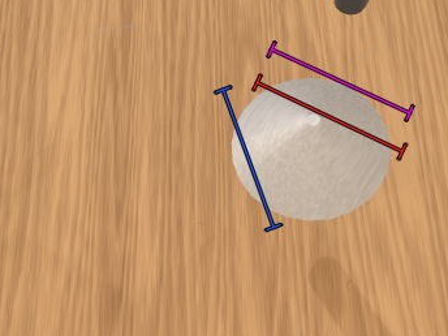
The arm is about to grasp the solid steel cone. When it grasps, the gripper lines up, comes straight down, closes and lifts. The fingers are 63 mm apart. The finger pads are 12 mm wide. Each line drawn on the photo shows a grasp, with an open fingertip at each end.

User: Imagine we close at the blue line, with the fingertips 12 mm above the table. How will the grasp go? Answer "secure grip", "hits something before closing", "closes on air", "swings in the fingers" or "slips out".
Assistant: closes on air
